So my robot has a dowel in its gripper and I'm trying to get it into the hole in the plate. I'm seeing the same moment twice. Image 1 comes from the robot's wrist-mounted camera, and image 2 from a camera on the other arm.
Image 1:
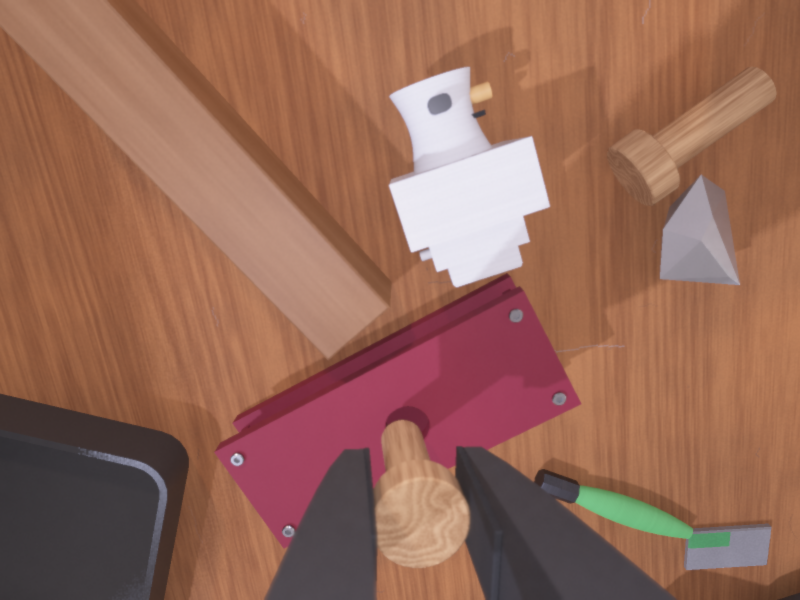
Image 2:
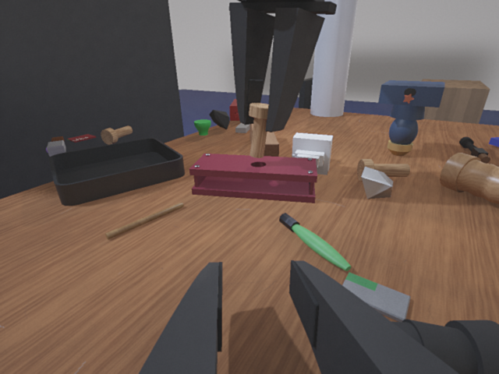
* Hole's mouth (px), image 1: (407, 427)
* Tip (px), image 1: (401, 439)
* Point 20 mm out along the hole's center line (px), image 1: (408, 462)
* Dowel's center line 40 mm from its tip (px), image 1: (419, 514)
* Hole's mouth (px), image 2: (258, 164)
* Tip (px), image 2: (256, 155)
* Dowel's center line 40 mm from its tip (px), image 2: (262, 110)
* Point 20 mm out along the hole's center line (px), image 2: (258, 142)
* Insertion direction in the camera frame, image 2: [0.01, 0.90, 0.43]
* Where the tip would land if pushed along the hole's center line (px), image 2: (256, 163)
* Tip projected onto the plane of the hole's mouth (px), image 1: (401, 427)
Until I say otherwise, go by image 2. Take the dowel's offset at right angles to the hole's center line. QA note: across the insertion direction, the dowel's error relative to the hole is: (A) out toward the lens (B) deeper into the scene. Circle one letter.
B
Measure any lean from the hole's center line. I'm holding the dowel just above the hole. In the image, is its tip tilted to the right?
No
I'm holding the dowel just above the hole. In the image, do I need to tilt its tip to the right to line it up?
Yes
